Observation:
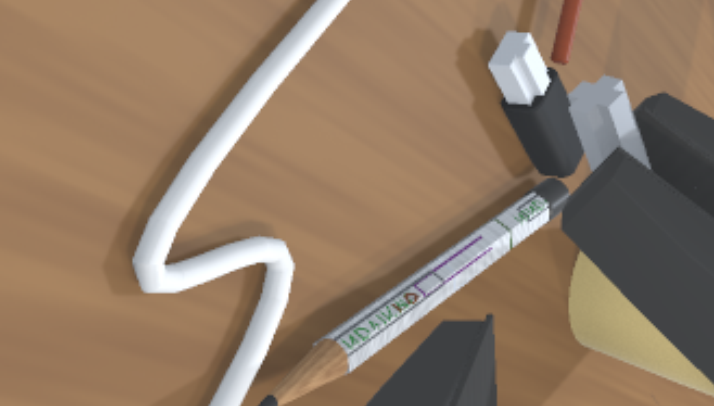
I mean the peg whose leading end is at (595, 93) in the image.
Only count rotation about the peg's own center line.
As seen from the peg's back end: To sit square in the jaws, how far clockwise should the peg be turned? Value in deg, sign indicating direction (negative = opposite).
+15
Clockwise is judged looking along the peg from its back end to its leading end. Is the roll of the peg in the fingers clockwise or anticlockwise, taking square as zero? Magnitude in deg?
Anticlockwise, 15°
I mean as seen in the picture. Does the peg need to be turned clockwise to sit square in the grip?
No
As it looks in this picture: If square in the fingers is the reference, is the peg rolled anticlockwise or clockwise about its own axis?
Clockwise
